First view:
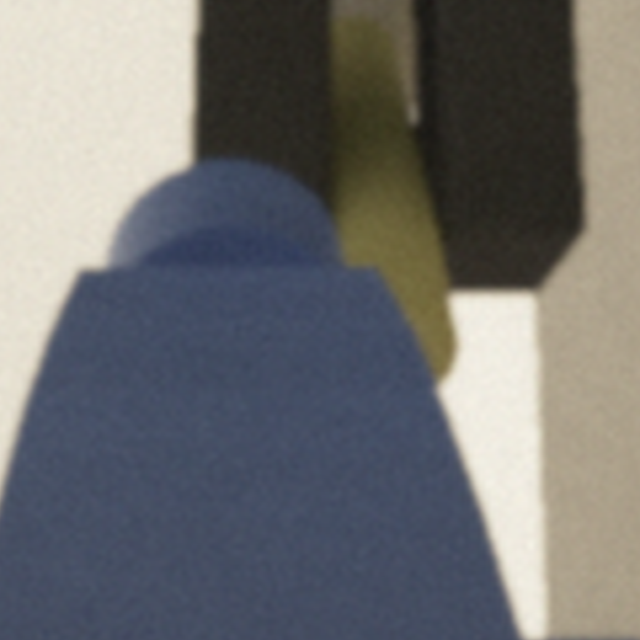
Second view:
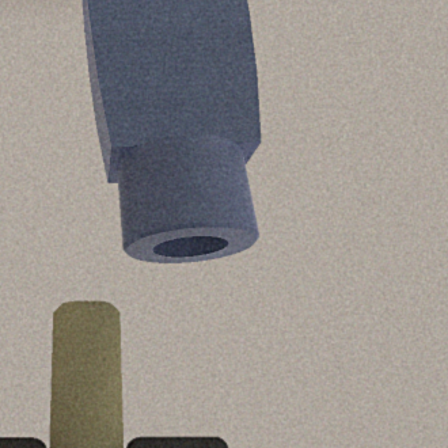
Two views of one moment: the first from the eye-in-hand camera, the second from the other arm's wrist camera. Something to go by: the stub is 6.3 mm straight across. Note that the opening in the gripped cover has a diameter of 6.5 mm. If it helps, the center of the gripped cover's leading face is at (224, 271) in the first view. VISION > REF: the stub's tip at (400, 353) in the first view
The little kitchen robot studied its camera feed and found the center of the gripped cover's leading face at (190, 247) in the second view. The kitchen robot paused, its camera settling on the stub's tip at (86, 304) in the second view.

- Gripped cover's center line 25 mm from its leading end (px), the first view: (235, 578)
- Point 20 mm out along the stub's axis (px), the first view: (434, 578)
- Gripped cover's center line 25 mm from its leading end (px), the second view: (160, 24)
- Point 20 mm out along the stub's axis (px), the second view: (86, 119)
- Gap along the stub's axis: 3.9 mm
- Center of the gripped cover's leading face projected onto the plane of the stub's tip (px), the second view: (194, 293)
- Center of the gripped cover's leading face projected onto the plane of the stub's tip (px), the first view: (226, 239)
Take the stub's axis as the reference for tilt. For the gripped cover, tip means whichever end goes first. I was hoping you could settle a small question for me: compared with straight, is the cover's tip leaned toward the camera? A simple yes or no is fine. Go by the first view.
Yes
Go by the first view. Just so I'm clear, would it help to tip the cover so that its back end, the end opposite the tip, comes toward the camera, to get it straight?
Yes
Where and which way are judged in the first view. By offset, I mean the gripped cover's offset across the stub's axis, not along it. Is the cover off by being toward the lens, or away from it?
Toward the lens, 6.6 mm.
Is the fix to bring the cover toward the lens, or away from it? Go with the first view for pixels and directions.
Away from the lens, 6.6 mm.
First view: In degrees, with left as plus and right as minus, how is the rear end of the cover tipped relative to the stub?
-2°
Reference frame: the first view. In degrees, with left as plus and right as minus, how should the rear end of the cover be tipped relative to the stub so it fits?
+2°
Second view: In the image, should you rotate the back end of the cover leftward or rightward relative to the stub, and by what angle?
Rightward, 2°
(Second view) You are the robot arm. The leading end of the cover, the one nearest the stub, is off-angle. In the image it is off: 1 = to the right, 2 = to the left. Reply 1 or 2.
1
